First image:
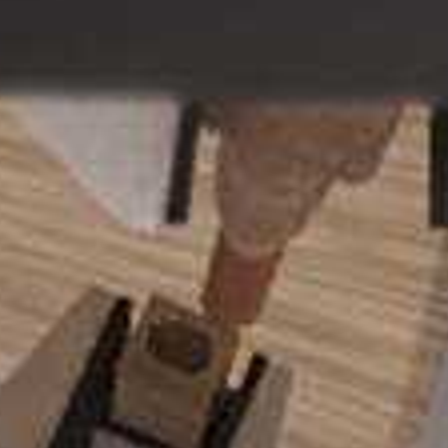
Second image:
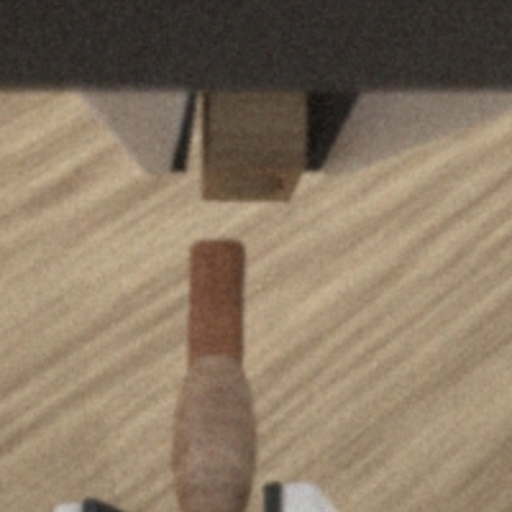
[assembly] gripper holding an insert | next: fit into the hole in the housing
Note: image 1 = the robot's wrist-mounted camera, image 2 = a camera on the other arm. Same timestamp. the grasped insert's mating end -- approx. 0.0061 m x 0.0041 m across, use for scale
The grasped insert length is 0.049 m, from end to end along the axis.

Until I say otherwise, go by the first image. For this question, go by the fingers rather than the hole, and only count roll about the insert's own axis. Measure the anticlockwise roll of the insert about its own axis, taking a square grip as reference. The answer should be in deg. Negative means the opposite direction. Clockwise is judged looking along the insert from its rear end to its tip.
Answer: -20

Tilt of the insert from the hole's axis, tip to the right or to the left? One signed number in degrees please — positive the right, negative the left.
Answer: -1

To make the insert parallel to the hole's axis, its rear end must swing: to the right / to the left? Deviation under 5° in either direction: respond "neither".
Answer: neither

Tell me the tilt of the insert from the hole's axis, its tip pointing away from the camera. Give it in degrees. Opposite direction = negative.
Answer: -1

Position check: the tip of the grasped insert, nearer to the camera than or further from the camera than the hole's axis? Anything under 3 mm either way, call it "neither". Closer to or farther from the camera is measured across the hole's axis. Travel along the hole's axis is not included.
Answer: neither

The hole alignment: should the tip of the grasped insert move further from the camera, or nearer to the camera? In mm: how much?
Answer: nearer, 2.3 mm

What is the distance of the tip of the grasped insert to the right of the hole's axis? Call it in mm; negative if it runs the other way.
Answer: 3.7

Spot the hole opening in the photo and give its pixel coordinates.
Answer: [181, 345]

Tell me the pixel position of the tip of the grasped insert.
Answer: [230, 305]

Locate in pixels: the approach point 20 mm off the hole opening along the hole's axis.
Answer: [206, 229]

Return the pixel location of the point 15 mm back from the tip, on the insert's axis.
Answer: [260, 212]

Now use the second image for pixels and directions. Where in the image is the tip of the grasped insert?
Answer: [217, 246]

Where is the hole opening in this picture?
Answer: [251, 185]

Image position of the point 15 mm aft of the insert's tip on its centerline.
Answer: [215, 383]

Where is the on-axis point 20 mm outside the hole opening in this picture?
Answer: [252, 373]

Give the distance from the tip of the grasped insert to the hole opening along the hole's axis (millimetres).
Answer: 5.4 mm

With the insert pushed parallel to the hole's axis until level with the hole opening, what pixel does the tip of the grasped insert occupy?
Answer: [217, 197]

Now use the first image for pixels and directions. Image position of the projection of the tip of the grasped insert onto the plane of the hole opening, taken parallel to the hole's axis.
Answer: [222, 333]
